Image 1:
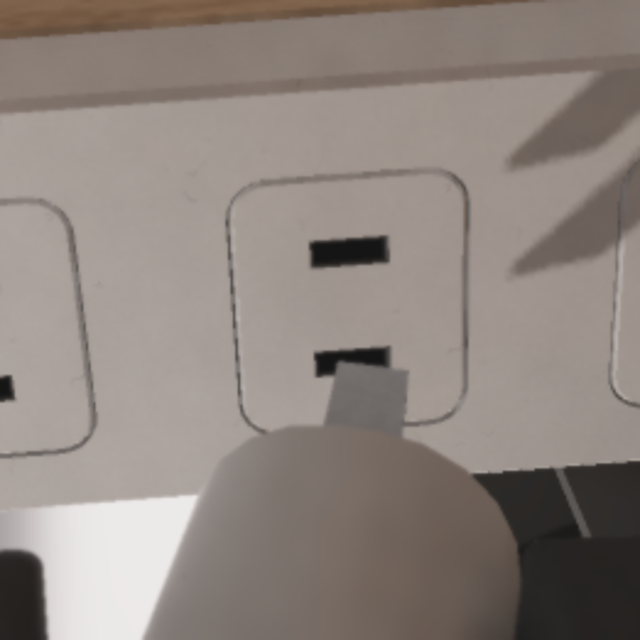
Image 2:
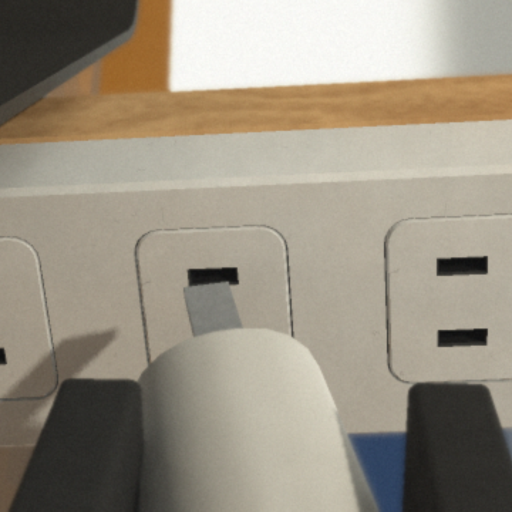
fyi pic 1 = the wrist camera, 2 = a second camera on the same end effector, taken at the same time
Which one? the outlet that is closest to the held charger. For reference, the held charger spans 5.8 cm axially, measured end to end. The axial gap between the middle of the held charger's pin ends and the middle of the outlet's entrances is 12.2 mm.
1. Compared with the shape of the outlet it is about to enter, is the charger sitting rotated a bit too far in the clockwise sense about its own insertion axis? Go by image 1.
Yes
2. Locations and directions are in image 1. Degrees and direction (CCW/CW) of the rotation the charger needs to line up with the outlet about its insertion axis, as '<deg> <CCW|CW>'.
3.8 CCW
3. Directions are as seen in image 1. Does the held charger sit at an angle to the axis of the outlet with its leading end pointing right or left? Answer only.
Right
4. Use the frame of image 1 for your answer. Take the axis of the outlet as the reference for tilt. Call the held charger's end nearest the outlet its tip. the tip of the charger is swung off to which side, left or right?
right
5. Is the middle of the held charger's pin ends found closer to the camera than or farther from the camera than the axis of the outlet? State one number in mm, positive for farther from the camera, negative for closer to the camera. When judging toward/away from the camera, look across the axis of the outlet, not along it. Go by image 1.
+5.3
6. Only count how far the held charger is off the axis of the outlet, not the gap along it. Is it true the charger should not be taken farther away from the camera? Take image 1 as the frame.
Yes
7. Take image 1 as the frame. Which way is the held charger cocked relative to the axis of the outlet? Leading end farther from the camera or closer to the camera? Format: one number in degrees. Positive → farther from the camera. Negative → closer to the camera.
+8.3
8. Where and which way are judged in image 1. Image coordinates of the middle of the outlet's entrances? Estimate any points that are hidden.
(351, 308)
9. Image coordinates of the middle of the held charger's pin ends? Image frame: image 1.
(370, 433)
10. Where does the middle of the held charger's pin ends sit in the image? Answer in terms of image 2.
(206, 324)
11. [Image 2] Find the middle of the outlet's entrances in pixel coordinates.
(216, 312)
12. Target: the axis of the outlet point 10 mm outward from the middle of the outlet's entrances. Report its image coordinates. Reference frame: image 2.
(209, 349)
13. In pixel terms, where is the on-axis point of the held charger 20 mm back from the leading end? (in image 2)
(232, 423)
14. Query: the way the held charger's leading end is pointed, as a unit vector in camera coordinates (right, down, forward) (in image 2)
[-0.24, -0.36, 0.90]
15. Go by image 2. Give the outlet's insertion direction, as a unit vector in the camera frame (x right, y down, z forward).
[0.02, -0.29, 0.96]
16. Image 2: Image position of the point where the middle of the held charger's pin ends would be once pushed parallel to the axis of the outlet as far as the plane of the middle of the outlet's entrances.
(214, 281)
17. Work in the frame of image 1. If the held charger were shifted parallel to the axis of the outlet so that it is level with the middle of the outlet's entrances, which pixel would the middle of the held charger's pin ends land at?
(350, 354)
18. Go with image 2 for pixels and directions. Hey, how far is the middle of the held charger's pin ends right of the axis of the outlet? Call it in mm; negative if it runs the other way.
-1.1
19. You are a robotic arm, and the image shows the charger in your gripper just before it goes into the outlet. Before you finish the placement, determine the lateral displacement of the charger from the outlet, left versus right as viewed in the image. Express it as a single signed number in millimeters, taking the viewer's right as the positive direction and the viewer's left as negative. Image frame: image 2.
-1.1 mm
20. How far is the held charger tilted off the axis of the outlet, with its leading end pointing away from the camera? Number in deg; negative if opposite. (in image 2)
-1.9
